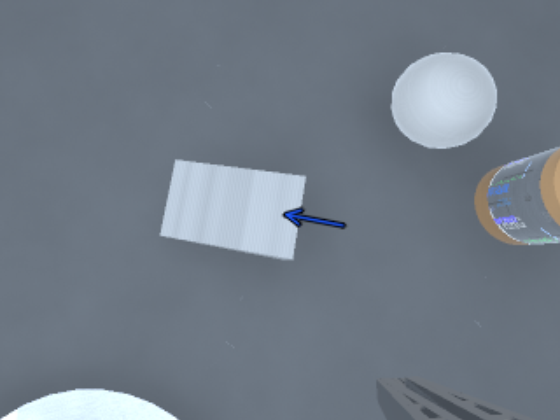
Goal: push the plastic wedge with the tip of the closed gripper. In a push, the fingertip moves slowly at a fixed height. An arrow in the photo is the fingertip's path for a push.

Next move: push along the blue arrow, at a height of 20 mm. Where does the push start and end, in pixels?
From (343, 225) to (286, 214)

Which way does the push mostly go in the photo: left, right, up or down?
left

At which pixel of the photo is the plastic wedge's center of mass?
(247, 211)

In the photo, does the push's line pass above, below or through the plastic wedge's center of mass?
Through it

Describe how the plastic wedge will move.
It slides along with almost no turn.
